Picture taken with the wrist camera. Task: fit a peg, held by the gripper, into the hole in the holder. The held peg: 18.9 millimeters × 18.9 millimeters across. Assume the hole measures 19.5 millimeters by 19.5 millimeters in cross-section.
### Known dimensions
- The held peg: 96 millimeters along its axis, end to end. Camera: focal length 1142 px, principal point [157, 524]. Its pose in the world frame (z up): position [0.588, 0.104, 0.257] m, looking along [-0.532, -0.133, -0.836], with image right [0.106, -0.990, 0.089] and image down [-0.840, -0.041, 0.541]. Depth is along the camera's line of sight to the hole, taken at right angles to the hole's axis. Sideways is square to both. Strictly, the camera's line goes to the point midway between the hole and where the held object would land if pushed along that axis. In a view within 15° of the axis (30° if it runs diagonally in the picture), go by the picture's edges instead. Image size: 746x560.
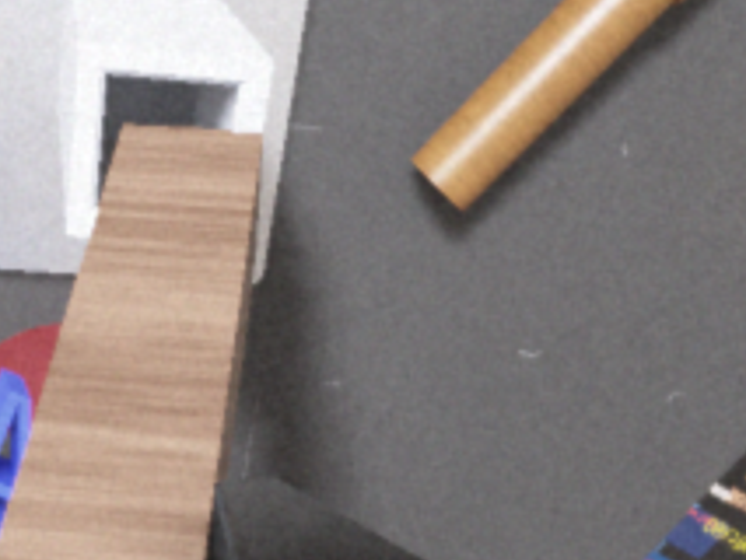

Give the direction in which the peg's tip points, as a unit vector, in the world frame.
[0.28, -0.19, -0.94]

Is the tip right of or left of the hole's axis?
right

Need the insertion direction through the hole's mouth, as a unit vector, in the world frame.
[0.00, 0.00, -1.00]

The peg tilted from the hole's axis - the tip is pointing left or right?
right

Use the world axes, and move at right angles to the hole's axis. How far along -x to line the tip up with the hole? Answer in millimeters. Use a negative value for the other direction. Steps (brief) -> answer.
Move right ≈ -1.4 mm, along [0.46, -0.89, 0.00]
Move farther from the camera ≈ -3.0 mm, along [-0.89, -0.46, 0.00]
x: -1.4 × 0.46 + -3.0 × -0.89 = 2.0 mm
Final answer: -2.0

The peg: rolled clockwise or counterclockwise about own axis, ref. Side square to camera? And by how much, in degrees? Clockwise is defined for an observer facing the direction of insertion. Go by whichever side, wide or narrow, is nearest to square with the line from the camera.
counterclockwise, 10°

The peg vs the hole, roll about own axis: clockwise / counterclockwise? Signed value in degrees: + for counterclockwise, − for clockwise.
7

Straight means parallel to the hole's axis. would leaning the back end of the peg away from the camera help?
no

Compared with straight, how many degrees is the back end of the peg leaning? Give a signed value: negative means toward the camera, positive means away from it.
+10°

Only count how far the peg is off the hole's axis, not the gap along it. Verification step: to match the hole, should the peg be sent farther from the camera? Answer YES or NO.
NO

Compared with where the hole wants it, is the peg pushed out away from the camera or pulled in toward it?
Pushed out

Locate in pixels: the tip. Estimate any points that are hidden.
[192, 190]

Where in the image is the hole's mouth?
[166, 150]

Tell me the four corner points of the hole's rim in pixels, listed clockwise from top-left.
[106, 75], [240, 87], [222, 220], [95, 210]

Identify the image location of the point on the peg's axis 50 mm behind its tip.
[141, 434]

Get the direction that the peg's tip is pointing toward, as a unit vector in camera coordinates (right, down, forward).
[0.13, -0.73, 0.67]

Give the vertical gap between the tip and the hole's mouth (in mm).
12.5 mm

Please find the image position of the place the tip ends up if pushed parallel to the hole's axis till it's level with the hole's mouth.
[182, 165]

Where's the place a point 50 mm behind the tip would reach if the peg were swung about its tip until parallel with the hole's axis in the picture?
[247, 334]
